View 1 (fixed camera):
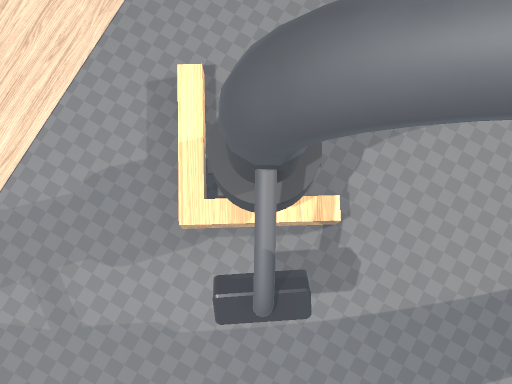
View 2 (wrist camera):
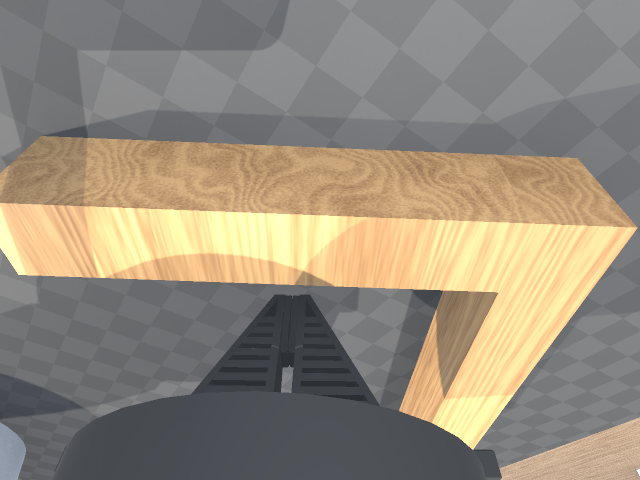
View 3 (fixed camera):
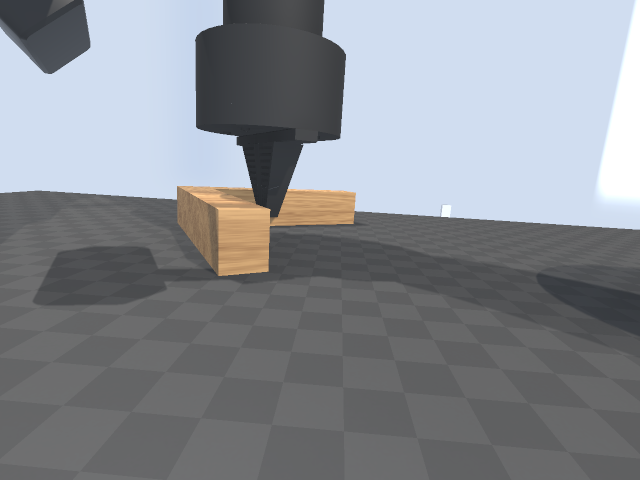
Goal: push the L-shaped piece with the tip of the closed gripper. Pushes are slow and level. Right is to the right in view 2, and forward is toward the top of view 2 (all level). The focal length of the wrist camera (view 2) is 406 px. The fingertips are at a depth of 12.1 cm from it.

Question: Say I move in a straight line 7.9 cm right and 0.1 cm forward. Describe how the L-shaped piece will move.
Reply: It slides along with almost no turn.

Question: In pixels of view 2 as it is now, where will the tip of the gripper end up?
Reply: [559, 305]

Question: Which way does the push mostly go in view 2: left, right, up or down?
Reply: right

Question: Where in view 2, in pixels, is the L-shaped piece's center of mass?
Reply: [395, 303]

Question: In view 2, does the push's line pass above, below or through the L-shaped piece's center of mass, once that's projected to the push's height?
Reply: Through it
